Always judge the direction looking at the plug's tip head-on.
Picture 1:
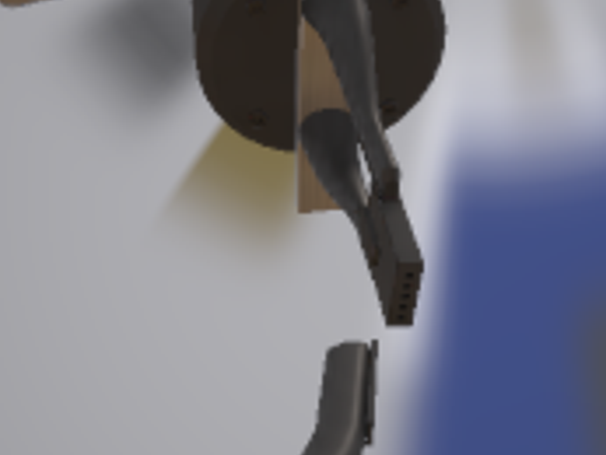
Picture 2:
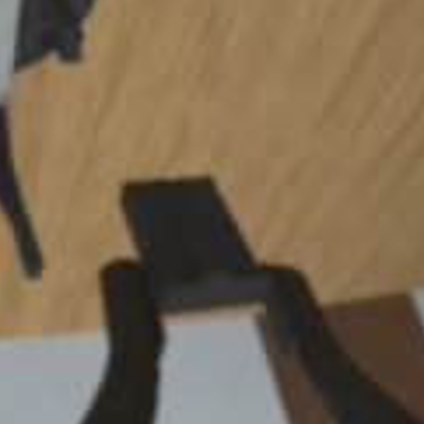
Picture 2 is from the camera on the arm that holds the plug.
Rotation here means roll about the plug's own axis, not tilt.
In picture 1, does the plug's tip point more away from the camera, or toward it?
Toward
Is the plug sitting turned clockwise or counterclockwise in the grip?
Clockwise
